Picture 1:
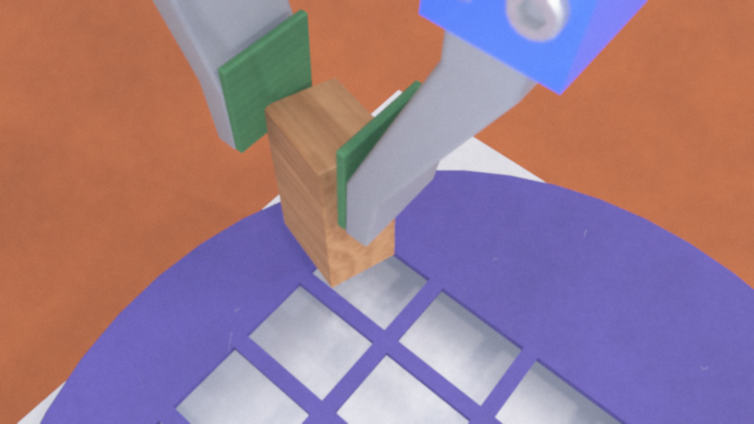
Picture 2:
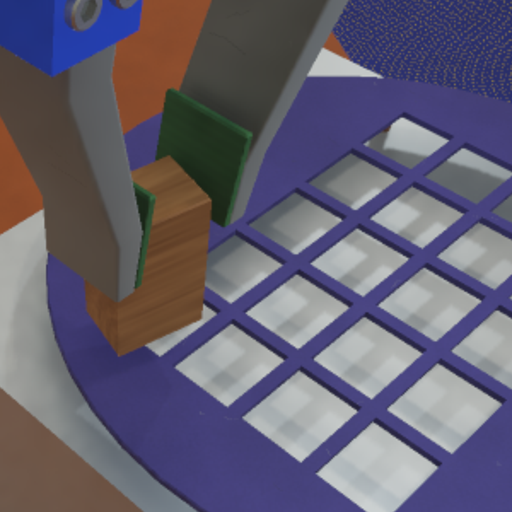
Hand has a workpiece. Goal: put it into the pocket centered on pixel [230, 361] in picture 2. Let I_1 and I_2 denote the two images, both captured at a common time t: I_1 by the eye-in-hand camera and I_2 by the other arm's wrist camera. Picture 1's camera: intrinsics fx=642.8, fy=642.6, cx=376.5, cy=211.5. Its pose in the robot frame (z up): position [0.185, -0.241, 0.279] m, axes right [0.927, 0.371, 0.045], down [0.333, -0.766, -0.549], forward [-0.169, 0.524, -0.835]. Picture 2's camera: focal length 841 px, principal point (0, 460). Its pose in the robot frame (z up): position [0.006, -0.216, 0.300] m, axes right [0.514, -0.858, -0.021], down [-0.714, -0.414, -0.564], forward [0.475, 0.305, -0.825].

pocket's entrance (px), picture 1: (310, 338)
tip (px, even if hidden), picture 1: (338, 239)
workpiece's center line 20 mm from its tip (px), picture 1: (333, 184)
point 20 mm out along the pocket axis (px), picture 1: (306, 301)
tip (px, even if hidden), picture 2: (143, 316)
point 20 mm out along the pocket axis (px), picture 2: (247, 304)
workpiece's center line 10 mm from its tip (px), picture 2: (143, 288)
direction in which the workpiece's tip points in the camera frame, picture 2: [0.14, 0.53, 0.84]
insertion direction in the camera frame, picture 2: [0.02, 0.56, 0.83]
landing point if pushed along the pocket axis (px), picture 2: (140, 334)
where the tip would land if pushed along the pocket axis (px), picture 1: (338, 253)
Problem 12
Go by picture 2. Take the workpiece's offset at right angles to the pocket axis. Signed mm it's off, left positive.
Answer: 24 mm
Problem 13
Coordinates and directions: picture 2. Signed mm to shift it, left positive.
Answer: -24 mm
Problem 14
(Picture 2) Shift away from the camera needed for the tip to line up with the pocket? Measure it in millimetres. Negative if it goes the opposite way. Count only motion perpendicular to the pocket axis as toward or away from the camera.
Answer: -3
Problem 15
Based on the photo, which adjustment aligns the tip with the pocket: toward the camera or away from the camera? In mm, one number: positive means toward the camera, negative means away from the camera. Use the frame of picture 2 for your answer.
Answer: 3
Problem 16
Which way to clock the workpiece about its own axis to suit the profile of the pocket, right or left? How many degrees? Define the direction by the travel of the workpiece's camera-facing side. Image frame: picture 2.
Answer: 17° right
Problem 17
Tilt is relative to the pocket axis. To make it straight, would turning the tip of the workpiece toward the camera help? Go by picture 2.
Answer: Yes
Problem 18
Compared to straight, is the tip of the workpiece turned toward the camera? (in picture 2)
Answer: No
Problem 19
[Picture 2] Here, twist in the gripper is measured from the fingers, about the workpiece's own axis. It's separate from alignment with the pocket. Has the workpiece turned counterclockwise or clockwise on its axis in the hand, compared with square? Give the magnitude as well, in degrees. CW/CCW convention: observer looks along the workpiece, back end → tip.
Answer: 18° clockwise
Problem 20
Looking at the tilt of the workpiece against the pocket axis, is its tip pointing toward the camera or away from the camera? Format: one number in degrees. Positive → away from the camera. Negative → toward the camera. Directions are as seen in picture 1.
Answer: -7
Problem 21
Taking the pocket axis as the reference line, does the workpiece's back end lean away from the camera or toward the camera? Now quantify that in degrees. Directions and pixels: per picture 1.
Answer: 7° away
